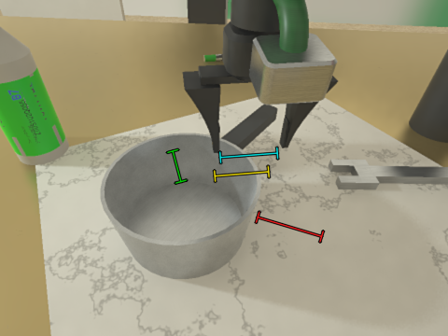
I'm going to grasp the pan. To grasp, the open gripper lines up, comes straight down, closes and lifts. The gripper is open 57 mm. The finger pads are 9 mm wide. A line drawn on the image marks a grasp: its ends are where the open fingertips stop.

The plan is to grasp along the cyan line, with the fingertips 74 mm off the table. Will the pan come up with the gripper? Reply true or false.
false
